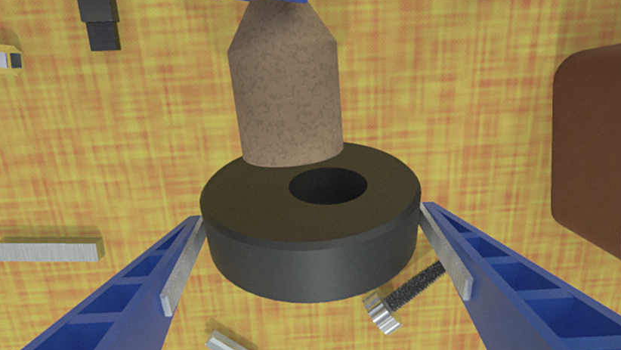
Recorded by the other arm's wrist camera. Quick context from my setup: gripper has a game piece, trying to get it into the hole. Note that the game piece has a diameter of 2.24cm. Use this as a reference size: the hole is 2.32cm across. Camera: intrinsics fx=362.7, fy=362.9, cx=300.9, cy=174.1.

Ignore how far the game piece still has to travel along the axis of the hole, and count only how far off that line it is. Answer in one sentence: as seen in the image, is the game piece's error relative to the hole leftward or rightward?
Its error is leftward.

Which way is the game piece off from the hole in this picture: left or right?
left

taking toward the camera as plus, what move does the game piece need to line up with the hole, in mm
-19.5 mm

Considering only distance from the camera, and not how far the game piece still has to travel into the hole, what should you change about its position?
Move it farther from the camera

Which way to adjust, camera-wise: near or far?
Far.

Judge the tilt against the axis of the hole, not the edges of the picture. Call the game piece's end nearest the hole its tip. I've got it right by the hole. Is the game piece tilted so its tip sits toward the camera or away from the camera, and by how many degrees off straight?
Tip toward the camera, 9°

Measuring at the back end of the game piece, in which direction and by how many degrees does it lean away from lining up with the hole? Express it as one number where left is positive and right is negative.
+2°

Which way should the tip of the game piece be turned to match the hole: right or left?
Left

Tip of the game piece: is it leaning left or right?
Right.
